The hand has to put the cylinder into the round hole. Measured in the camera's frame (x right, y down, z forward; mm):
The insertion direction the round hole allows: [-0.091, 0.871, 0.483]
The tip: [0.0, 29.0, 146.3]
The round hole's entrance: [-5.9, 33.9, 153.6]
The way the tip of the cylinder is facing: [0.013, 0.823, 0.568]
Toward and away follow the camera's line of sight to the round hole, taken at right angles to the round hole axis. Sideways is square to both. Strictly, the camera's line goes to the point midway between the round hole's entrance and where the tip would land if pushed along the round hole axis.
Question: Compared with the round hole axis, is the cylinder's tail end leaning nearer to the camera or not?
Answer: yes

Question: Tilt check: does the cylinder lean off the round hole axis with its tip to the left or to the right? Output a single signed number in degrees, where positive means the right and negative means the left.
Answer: +6

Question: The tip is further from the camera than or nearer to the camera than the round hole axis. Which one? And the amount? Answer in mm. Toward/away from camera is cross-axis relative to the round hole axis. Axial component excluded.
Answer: nearer, 3.7 mm

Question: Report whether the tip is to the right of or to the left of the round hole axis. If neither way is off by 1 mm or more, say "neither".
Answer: right
